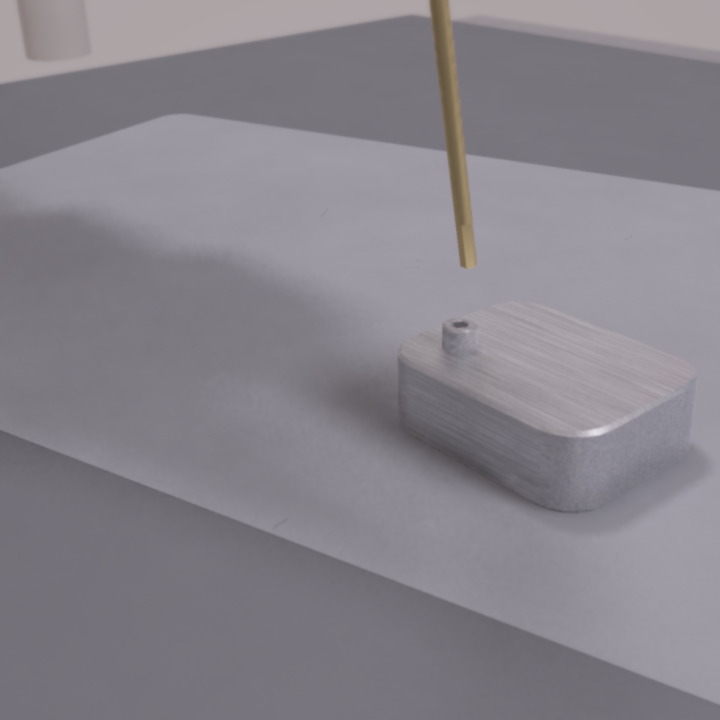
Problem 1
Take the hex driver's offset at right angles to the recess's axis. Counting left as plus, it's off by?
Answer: -1.7 mm
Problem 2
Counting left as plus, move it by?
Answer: 1.7 mm
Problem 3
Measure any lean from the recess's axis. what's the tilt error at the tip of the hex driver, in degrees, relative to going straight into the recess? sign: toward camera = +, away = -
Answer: -7°
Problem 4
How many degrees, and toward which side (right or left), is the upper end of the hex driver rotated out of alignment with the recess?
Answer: 6° to the left
